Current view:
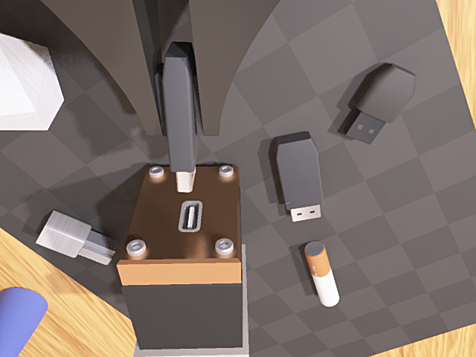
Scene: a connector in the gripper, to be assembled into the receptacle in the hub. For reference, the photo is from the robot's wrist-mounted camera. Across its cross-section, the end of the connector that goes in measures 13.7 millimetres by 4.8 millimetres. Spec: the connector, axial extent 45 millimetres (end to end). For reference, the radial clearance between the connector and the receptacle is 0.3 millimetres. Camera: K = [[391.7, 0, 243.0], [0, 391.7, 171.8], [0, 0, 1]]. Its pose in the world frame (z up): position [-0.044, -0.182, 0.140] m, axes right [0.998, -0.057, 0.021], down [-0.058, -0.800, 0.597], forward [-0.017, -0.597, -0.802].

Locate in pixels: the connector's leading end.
(186, 180)

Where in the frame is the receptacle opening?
(190, 215)

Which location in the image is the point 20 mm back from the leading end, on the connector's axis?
(183, 128)

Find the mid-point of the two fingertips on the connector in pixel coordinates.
(185, 129)

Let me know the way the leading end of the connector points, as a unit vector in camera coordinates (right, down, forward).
[-0.03, 0.82, 0.58]

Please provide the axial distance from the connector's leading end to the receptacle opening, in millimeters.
16.5

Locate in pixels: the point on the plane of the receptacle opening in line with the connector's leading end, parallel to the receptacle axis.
(190, 215)

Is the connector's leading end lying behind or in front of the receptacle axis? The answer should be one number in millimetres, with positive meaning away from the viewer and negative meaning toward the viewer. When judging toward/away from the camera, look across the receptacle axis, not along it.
0.0

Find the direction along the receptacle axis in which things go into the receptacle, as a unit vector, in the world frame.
[-0.06, -1.00, 0.00]

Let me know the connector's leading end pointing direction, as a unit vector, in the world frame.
[-0.09, -1.00, 0.02]

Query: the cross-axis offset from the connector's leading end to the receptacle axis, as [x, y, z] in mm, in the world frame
[0.0, 0.0, 0.0]

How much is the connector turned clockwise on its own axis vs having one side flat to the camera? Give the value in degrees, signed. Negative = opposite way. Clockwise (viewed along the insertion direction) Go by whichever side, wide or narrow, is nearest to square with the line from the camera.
8.8

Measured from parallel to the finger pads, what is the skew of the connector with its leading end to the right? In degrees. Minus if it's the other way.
-1.9

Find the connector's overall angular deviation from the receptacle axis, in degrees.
2.4
